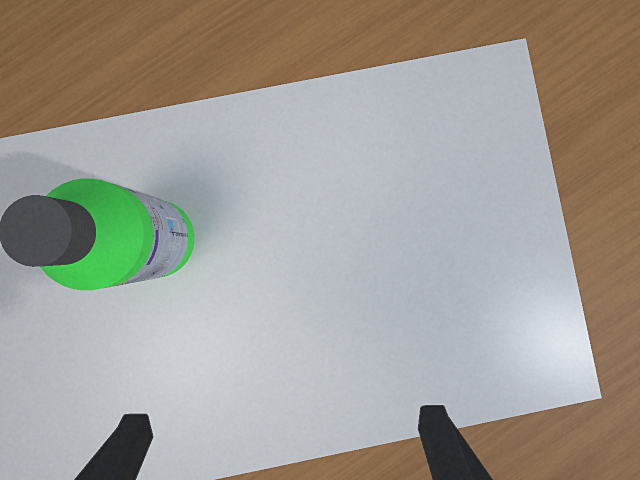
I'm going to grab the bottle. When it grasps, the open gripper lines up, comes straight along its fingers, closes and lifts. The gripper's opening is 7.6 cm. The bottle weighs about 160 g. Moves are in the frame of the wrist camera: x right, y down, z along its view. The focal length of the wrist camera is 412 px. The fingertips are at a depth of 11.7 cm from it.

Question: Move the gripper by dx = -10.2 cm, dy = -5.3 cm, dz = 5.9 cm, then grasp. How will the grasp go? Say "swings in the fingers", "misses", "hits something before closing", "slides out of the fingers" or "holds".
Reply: holds

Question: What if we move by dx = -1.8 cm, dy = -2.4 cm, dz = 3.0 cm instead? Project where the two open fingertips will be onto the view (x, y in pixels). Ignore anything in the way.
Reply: (135, 319) and (348, 314)

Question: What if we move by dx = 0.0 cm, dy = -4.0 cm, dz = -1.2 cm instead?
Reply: (131, 287) and (429, 280)
